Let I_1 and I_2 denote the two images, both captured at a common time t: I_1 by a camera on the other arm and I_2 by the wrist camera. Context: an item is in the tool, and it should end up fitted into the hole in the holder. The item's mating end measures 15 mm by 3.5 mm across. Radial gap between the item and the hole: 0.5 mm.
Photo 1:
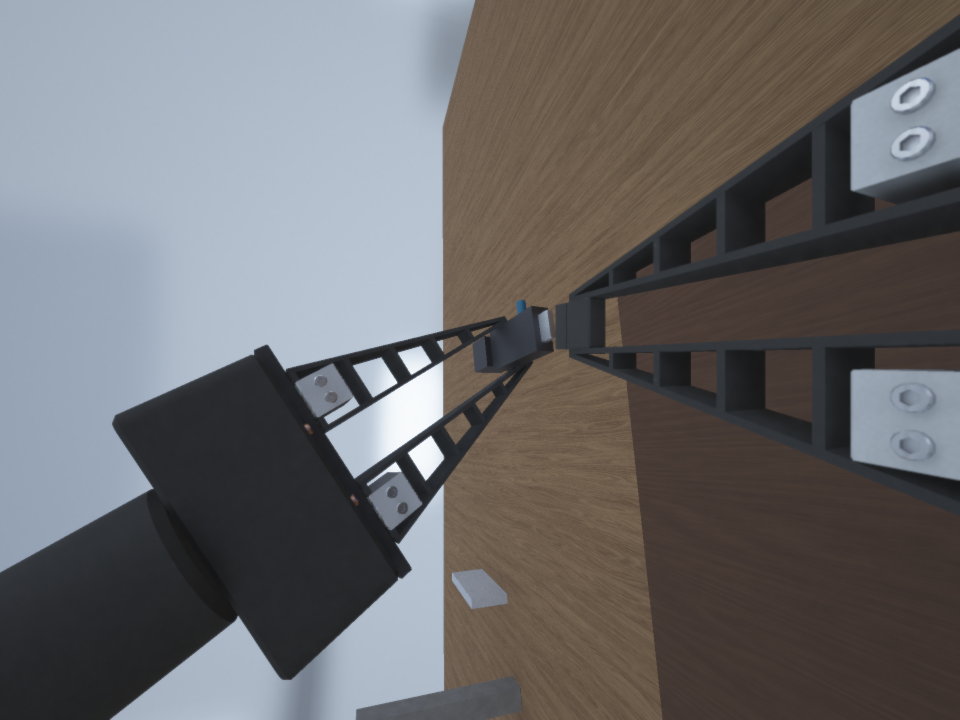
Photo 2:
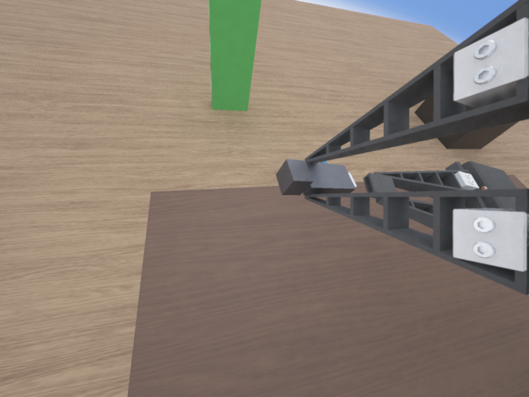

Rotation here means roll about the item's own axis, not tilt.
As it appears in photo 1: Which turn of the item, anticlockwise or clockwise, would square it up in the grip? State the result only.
anticlockwise

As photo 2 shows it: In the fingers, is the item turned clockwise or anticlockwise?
anticlockwise

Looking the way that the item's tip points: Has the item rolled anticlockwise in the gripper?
yes

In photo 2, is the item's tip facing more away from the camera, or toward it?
away
